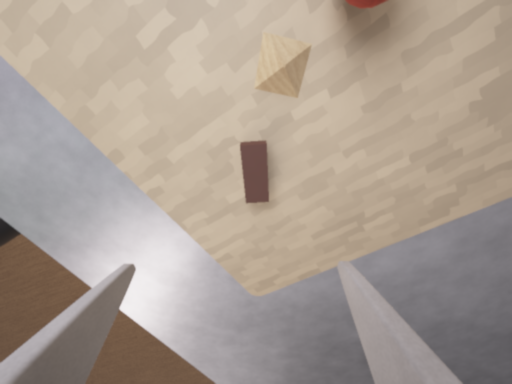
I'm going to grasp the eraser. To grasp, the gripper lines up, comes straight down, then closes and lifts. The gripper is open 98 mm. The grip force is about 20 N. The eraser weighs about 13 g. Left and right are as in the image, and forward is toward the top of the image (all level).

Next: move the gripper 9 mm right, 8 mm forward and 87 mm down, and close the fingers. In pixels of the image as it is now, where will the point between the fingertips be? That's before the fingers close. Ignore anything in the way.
(254, 175)

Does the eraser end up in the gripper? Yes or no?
No
